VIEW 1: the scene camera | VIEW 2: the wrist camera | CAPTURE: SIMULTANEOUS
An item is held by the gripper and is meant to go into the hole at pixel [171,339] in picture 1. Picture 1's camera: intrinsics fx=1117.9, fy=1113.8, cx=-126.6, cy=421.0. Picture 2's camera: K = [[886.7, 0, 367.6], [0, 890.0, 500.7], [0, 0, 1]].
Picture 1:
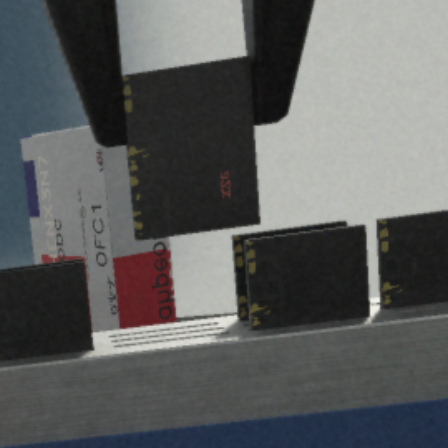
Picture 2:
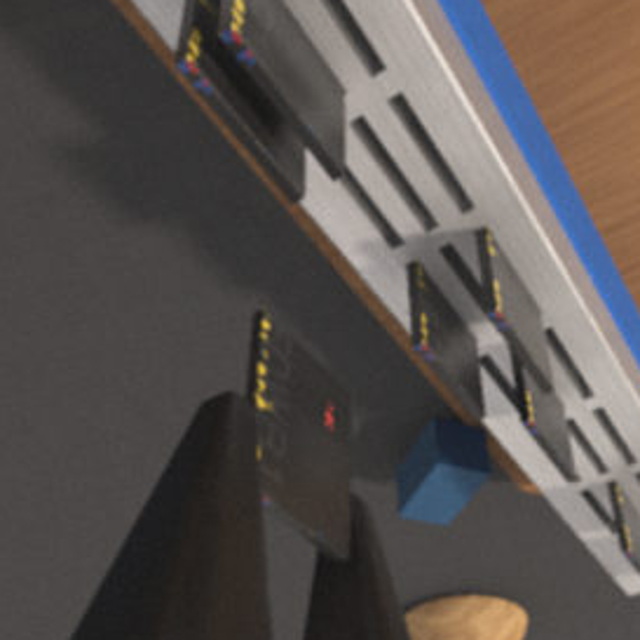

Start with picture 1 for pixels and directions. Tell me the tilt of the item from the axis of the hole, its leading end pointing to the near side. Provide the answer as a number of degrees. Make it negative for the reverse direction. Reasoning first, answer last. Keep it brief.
If it were straight, the item would be seen about 85° from end-on
It's seen about 84° from end-on
Its back end leans 85 - 84 = 1° to the near side, so its leading end points to the far side
Answer: -1

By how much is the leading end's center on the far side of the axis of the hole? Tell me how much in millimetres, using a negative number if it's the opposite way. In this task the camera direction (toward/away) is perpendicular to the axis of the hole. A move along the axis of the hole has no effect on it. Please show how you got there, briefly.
Picture 1: leading end at [196, 232], hole at [171, 339]
Picture 2: leading end at [305, 355], hole at [360, 197]
Let g be the gap along the axis, d the offset away from picture 1's camera, and s the offset to the right in picture 1
s ≈ 6.8 mm
In picture 1 it looks 20.7 mm out along the axis: 0.98 g + 0.18 d = 20.7
In picture 2 it looks -9.7 mm across the axis (right is positive): 0.92 d + 0.4 s = -9.7
Solving: g = 23.6 mm, d = -13.5 mm
Answer: -13.5
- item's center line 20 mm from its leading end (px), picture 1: [188, 129]
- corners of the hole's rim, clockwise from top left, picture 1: [113, 345], [228, 331], [231, 333], [114, 347]
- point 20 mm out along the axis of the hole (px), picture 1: [163, 247]
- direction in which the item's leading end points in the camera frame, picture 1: [0.15, 0.96, 0.24]
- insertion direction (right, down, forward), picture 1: [0.14, 0.97, 0.22]
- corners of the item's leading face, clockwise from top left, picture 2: [253, 312], [264, 306], [351, 394], [341, 398]
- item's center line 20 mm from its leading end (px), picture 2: [300, 458]
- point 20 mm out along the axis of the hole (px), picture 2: [363, 283]
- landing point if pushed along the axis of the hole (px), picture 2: [307, 254]
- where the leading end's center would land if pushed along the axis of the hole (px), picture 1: [206, 348]
